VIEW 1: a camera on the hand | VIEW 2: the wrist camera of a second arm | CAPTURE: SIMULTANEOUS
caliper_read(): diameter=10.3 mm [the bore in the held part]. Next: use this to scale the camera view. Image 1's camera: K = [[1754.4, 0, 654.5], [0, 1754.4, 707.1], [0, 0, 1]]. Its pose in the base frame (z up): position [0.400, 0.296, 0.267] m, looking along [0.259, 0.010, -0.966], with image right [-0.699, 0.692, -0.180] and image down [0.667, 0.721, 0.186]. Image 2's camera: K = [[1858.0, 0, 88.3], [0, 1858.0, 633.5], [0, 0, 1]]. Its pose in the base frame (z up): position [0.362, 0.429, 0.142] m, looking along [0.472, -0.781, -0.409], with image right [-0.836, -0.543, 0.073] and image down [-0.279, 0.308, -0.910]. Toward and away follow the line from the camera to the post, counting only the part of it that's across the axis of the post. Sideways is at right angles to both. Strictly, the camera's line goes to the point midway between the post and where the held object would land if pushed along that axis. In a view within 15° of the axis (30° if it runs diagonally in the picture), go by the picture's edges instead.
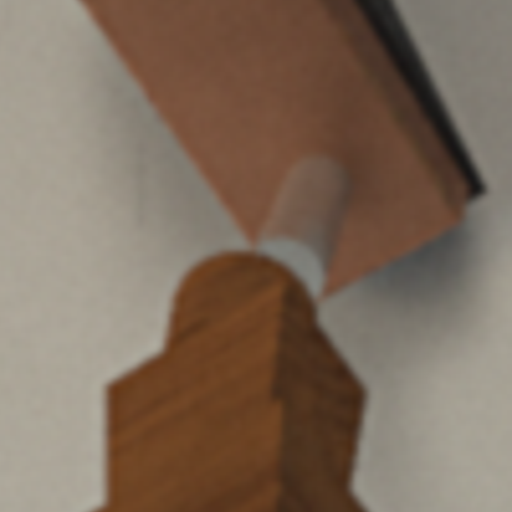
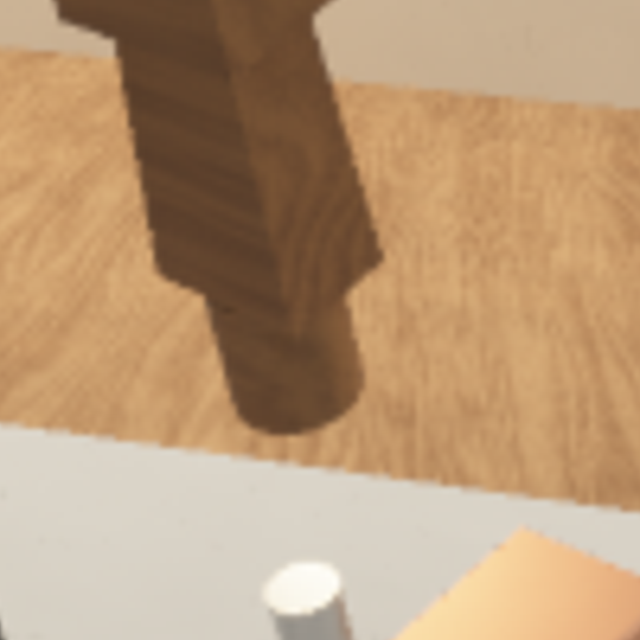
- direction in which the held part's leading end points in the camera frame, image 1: [-0.15, -0.56, 0.81]
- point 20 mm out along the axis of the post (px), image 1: (261, 337)
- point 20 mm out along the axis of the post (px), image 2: (268, 466)
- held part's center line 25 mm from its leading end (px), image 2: (257, 220)
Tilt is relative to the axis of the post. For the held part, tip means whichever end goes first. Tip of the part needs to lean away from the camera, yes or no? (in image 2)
No
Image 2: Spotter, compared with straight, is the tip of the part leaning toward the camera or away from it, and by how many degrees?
Away from the camera, 7°
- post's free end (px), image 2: (301, 588)
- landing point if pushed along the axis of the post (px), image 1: (282, 230)
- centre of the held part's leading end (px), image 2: (298, 390)
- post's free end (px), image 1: (285, 275)
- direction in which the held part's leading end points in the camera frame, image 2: [0.26, 0.64, 0.72]
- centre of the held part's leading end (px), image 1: (245, 319)
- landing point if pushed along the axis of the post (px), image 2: (345, 573)
